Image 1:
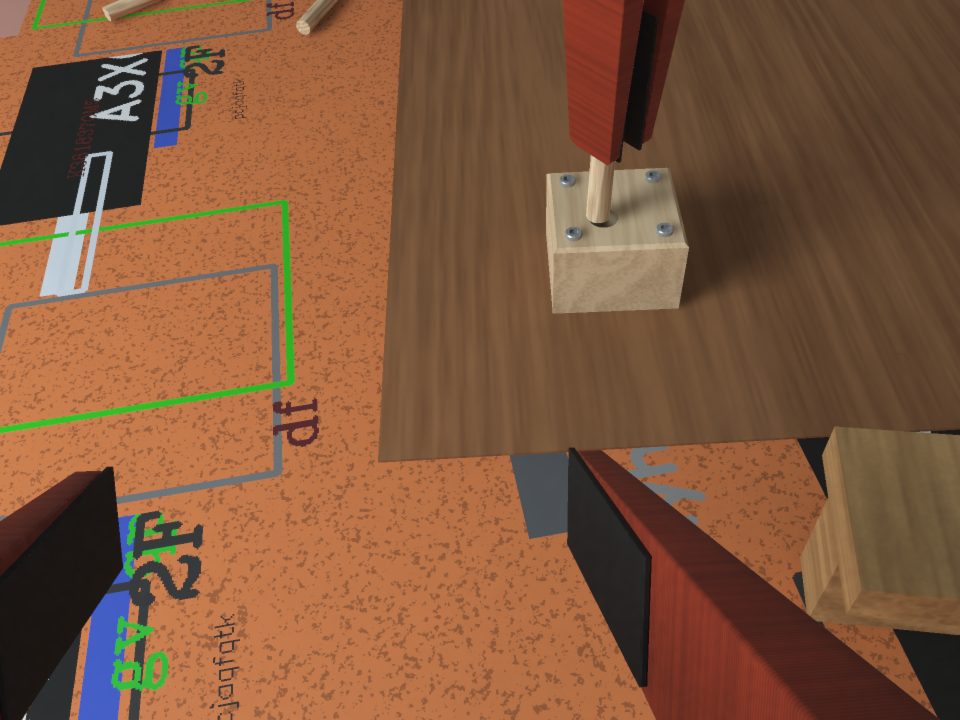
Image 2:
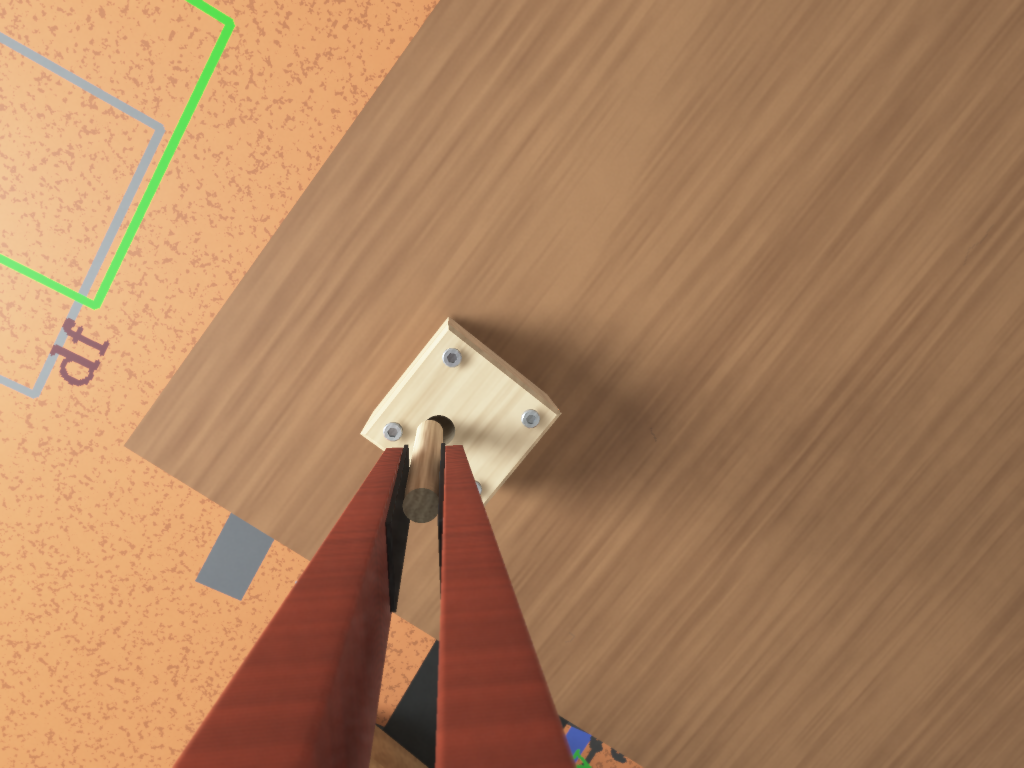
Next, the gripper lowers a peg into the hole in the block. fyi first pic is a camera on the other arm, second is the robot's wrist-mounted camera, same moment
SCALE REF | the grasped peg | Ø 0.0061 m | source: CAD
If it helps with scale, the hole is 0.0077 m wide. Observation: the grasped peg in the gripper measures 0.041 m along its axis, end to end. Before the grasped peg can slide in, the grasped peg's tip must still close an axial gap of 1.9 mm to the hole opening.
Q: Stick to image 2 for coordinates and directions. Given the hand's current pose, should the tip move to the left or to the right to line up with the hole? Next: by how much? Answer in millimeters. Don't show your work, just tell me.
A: right, 2.0 mm

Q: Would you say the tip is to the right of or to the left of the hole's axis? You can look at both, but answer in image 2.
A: left

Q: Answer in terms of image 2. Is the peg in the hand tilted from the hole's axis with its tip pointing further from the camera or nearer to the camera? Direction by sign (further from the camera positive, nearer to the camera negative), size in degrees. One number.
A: -1

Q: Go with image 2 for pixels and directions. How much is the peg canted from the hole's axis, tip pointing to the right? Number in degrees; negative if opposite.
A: -1
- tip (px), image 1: [597, 215]
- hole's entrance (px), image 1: [603, 218]
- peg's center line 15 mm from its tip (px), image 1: [602, 169]
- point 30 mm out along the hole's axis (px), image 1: [610, 120]
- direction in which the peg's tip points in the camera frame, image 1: [0.03, 0.64, 0.77]
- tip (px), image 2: [429, 432]
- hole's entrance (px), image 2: [438, 431]
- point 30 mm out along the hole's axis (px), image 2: [434, 474]
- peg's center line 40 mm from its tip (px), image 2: [421, 504]
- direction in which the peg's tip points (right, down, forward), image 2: [-0.11, -0.20, 0.97]
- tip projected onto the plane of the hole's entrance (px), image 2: [430, 430]
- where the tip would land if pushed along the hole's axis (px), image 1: [597, 221]
